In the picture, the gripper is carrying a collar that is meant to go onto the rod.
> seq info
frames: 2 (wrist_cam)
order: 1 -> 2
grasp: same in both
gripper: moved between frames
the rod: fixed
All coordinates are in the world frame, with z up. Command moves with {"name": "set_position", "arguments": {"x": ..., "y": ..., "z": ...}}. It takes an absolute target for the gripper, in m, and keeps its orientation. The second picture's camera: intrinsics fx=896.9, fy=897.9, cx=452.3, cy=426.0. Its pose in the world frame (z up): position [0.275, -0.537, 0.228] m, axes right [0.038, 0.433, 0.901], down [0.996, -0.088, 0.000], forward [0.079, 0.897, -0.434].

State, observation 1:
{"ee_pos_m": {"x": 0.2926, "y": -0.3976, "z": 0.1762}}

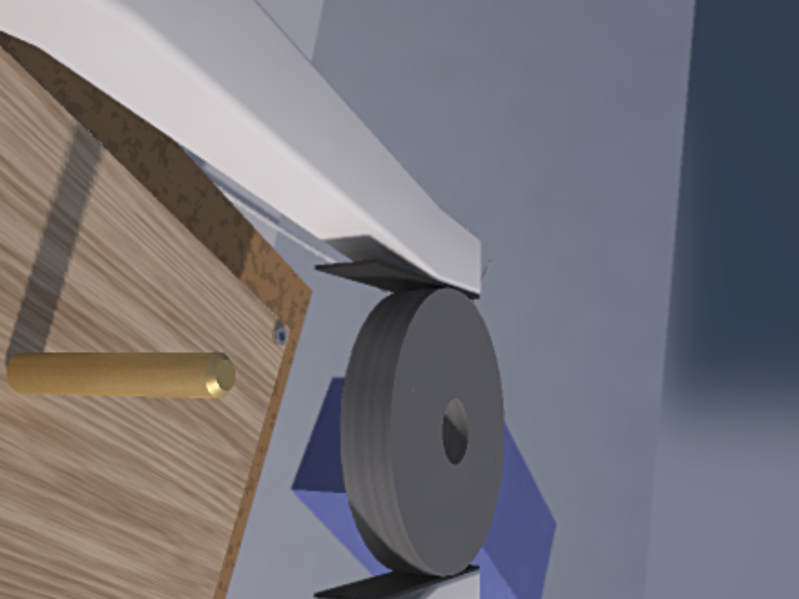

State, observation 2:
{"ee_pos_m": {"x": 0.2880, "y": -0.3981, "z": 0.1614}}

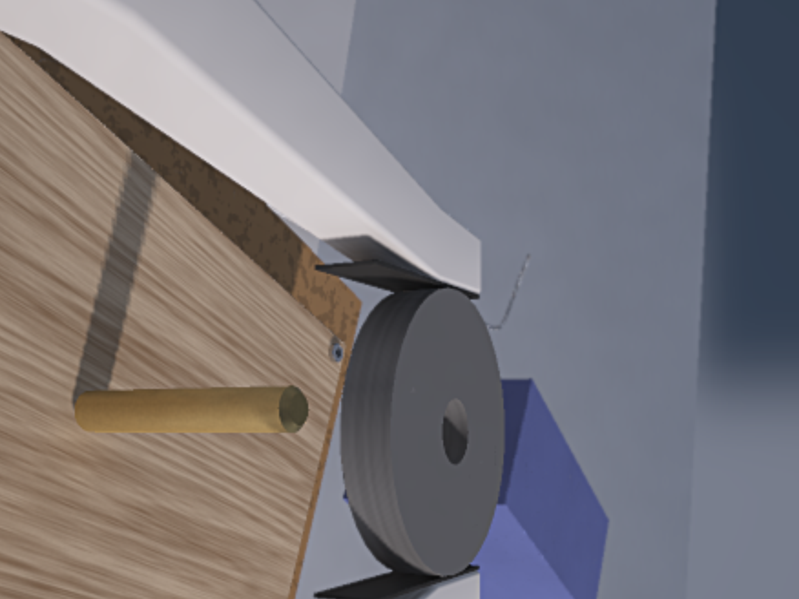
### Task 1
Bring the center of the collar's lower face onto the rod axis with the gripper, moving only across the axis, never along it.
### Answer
{"name": "set_position", "arguments": {"x": 0.2839, "y": -0.4018, "z": 0.1614}}
